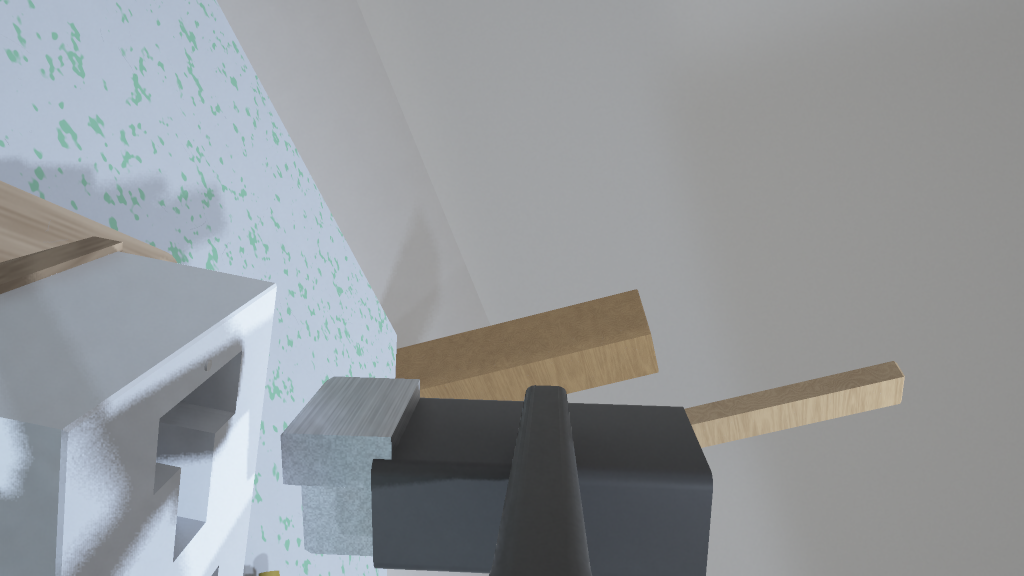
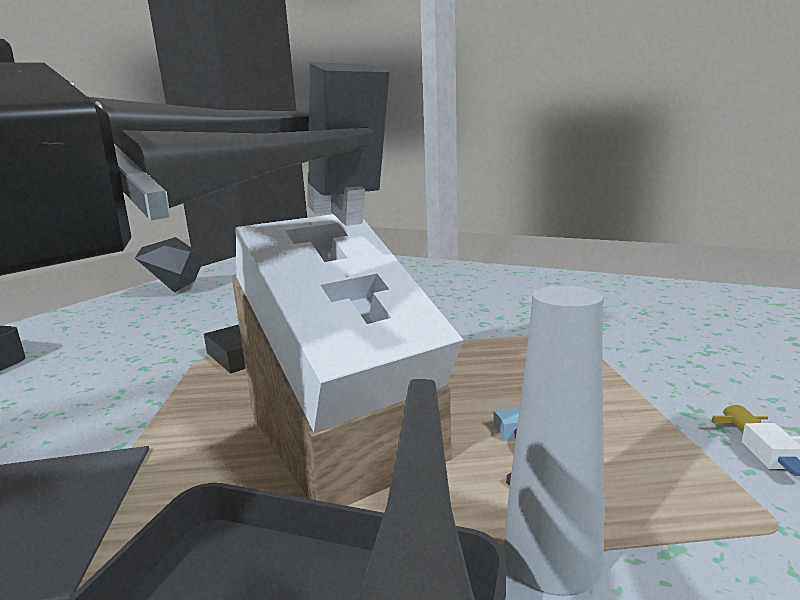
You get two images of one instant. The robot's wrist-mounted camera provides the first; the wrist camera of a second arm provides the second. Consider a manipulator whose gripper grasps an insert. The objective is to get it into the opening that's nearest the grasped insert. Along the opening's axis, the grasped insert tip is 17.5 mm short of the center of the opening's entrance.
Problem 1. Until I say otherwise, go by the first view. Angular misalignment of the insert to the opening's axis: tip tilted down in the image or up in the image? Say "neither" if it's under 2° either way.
Down
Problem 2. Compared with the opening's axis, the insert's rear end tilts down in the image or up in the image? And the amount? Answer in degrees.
Up, 9°
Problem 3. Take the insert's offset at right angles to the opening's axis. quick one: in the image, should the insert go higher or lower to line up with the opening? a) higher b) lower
b
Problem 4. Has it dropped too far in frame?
No
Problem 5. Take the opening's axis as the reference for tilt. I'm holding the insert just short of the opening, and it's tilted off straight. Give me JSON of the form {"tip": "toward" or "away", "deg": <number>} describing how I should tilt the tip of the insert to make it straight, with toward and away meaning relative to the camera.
{"tip": "toward", "deg": 5}
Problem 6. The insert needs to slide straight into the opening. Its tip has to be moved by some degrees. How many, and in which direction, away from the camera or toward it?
5 degrees, toward the camera.
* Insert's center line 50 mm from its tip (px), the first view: (581, 483)
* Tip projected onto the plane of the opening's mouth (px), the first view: (215, 453)
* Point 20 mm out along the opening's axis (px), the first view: (310, 486)
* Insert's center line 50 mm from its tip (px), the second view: (347, 113)
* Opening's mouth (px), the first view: (197, 463)
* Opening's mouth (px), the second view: (323, 242)
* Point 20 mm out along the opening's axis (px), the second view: (327, 210)
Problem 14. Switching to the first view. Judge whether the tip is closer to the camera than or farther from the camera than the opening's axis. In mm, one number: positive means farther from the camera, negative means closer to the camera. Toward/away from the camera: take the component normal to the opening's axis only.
7.6
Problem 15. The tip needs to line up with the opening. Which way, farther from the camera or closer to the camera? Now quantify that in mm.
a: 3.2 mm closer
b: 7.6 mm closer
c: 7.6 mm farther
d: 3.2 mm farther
b
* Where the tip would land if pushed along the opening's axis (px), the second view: (338, 242)
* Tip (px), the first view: (308, 472)
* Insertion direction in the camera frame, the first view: [-0.98, -0.20, 0.00]
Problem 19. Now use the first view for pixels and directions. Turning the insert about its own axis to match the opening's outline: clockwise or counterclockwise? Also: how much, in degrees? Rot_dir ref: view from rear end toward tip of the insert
Counterclockwise, 1°
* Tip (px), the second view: (342, 214)
